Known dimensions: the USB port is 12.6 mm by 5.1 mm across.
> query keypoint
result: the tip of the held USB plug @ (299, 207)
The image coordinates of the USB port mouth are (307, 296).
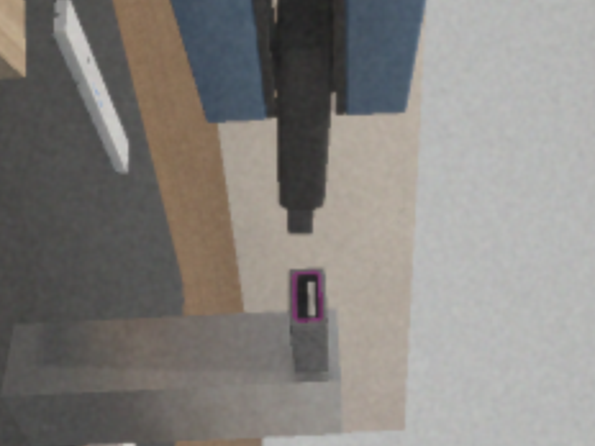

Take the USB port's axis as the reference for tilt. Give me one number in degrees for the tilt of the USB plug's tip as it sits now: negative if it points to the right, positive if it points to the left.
+3°
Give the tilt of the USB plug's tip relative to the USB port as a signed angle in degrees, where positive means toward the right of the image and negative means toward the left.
-3°
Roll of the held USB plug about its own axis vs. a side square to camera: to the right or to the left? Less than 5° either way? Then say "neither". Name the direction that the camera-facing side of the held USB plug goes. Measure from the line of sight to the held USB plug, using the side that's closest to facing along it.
neither
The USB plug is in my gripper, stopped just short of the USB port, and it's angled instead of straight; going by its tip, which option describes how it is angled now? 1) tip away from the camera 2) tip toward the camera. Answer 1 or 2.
1
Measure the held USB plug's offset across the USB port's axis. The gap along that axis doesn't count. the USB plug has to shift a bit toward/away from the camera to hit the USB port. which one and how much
away, 11.6 mm
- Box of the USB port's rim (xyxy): [295, 273, 319, 319]
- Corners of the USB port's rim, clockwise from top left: (295, 275), (317, 273), (319, 318), (297, 319)
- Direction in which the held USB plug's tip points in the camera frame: [0.01, 0.45, 0.89]
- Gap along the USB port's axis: 44.3 mm
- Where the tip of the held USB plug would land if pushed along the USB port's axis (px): (309, 338)
